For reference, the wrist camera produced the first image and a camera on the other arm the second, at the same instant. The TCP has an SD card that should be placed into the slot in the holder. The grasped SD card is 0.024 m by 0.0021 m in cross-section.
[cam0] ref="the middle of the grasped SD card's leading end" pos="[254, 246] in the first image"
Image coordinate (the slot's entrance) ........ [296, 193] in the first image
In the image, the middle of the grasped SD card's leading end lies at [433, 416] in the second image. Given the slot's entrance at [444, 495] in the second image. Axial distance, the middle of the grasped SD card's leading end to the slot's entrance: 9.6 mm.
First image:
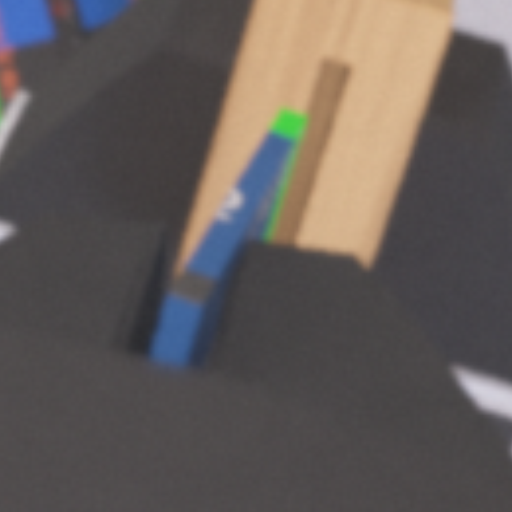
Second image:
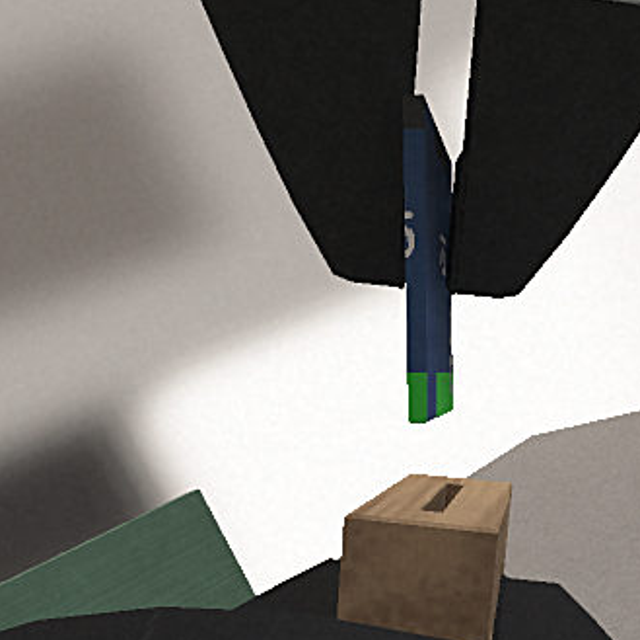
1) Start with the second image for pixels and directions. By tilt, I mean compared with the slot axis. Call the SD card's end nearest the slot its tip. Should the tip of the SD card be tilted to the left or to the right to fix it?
The tip should be tilted to the left.
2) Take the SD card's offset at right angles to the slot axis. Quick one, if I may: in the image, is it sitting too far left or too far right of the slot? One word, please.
left
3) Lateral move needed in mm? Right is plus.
2.2 mm
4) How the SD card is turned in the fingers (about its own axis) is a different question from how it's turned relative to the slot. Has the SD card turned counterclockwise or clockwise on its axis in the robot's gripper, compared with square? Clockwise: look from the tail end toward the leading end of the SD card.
clockwise
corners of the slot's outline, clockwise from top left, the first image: [323, 57], [351, 66], [270, 319], [243, 311]
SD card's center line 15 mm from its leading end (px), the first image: [207, 335]
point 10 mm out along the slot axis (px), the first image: [282, 242]
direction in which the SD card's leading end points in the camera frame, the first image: [0.23, -0.31, 0.92]
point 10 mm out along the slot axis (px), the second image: [451, 414]
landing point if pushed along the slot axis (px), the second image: [426, 494]
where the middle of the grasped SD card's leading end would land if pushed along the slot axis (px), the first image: [269, 198]
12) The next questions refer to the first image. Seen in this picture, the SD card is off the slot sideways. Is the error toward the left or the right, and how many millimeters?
Toward the left, 2.1 mm
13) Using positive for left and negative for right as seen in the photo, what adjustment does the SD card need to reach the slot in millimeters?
-2.1 mm
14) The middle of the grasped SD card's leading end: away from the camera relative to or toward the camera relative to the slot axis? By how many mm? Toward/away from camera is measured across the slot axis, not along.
away, 1.2 mm
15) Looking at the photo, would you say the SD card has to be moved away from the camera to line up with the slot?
No
